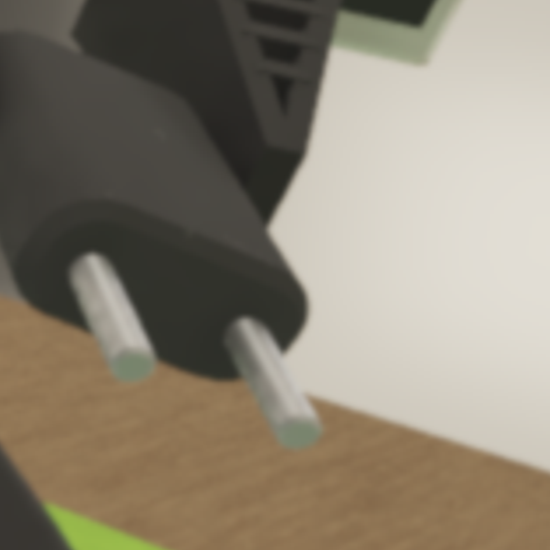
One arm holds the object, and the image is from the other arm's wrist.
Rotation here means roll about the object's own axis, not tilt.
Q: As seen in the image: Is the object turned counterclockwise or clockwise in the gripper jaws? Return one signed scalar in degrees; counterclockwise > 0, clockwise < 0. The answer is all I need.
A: -12
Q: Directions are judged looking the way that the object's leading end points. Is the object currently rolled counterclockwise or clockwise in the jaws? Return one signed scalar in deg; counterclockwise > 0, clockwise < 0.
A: 12
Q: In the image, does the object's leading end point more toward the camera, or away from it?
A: Toward
